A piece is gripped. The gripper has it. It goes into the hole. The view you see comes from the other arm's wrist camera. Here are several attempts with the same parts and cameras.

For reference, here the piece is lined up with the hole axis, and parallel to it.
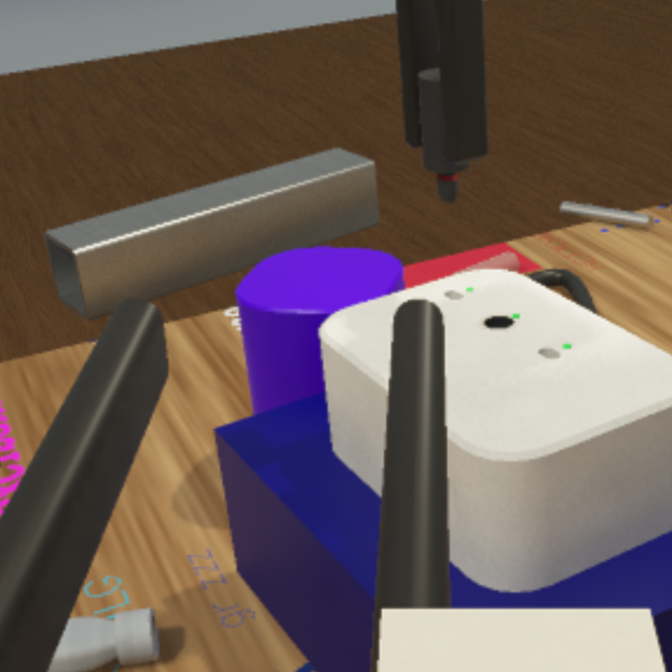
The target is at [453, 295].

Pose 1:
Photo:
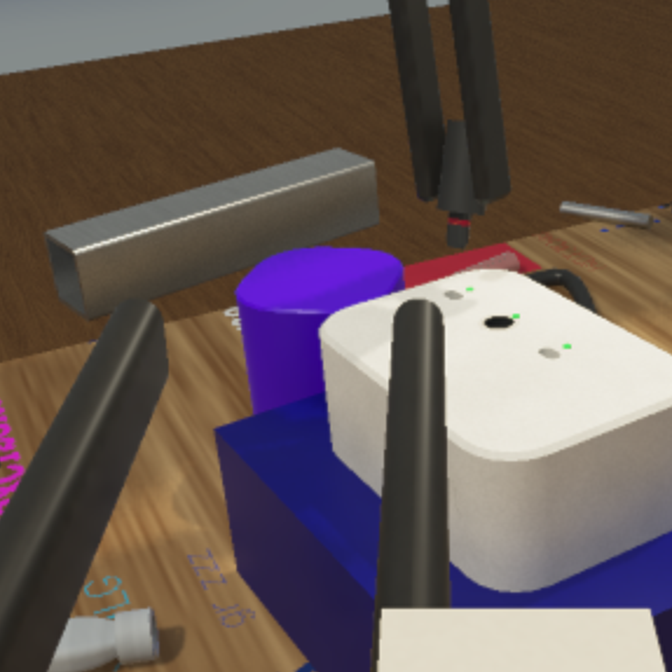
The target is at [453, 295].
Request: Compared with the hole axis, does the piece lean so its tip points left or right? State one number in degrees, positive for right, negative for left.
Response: -10
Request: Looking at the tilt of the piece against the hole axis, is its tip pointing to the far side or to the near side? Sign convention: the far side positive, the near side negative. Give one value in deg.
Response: -19
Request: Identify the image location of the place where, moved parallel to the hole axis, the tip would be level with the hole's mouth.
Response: [458, 293]
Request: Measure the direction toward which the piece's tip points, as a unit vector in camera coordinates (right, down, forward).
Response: [-0.12, 0.98, 0.16]

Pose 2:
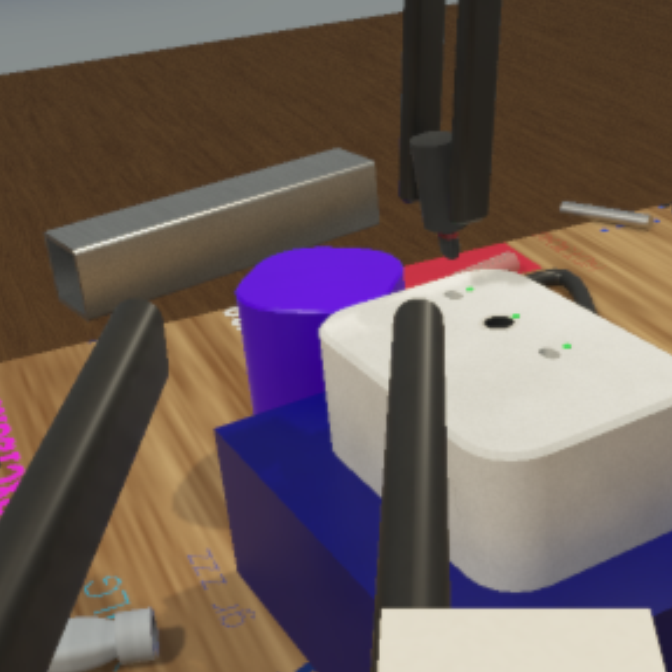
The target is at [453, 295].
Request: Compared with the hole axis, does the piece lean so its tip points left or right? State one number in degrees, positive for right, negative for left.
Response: 6
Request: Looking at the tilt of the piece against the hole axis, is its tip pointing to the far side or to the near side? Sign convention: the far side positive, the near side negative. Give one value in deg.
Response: 1
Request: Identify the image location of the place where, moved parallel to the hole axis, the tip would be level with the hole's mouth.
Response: [453, 295]
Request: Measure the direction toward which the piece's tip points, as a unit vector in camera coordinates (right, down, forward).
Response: [0.15, 0.87, 0.48]

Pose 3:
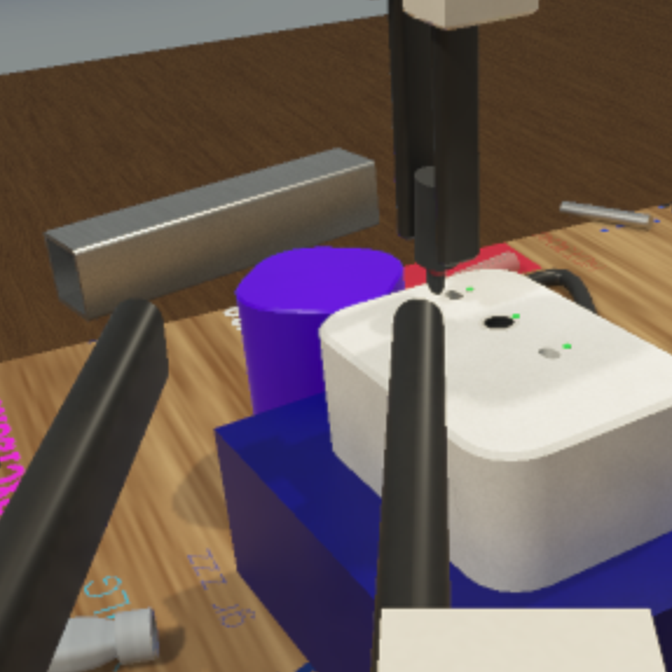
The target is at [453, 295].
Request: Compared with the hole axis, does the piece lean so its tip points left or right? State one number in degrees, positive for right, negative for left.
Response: -4
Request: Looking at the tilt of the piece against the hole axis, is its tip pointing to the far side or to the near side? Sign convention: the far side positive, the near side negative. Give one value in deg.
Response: 6
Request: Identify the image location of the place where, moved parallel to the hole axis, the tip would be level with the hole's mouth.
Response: [436, 303]
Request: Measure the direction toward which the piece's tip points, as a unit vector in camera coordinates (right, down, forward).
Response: [-0.01, 0.83, 0.55]

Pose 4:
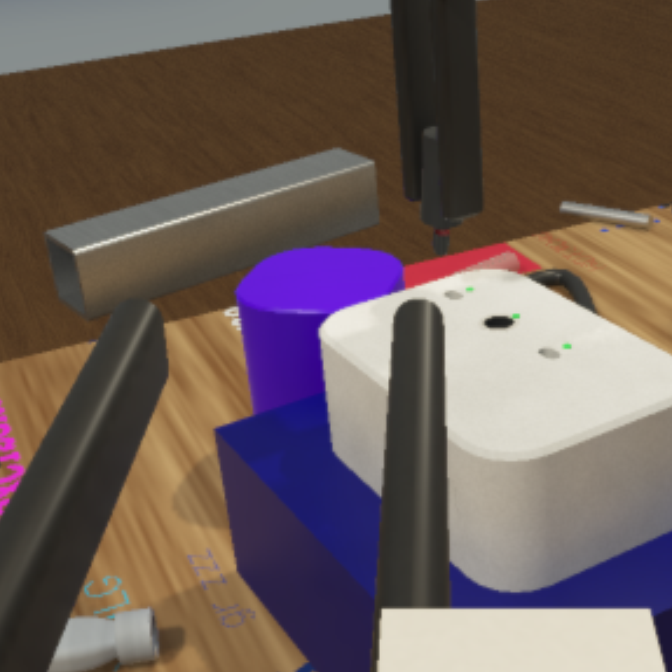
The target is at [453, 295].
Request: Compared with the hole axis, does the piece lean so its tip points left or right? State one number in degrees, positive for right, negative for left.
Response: -5
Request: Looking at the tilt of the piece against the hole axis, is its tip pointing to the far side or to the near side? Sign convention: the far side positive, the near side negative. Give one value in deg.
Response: -1
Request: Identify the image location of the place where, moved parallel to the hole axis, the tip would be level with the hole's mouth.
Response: [442, 291]
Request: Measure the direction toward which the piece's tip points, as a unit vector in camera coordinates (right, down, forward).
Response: [-0.03, 0.89, 0.46]

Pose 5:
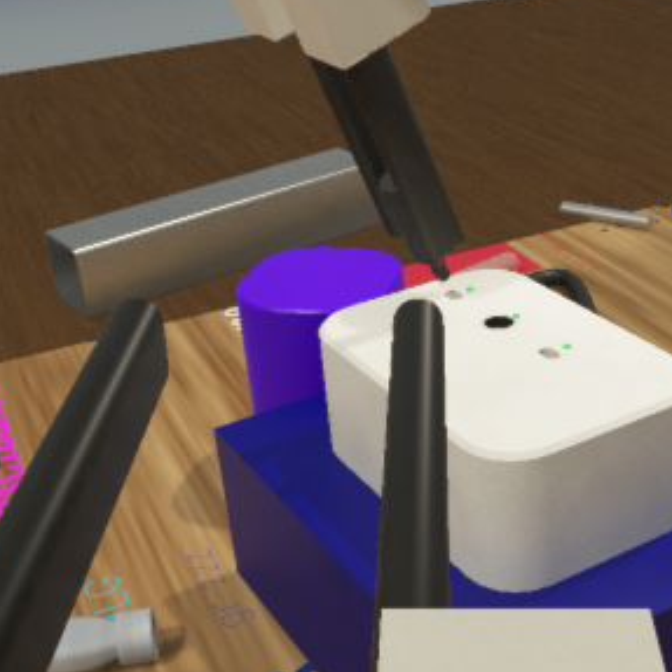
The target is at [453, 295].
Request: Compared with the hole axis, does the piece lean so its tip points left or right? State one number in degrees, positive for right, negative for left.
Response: 17
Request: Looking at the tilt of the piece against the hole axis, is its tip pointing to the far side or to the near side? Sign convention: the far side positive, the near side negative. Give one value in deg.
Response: 11
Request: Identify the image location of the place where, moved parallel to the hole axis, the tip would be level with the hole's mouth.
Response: [444, 291]
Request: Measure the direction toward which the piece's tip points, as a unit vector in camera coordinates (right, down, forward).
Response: [0.34, 0.72, 0.60]

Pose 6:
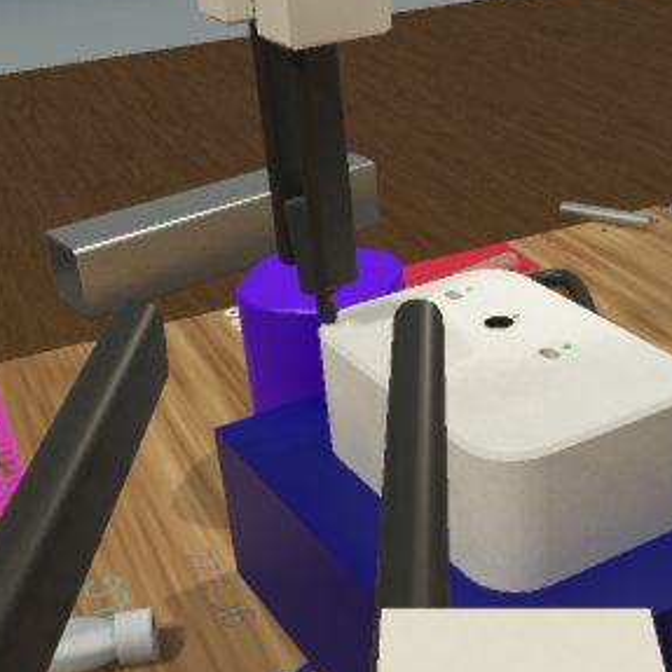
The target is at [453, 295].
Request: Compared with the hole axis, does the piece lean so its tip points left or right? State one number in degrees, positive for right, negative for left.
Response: 4
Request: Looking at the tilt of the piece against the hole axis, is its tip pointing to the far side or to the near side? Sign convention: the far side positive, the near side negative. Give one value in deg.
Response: -8
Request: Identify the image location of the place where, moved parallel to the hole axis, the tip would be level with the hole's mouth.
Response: [329, 324]
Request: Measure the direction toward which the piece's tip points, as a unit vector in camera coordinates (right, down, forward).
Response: [0.14, 0.93, 0.34]
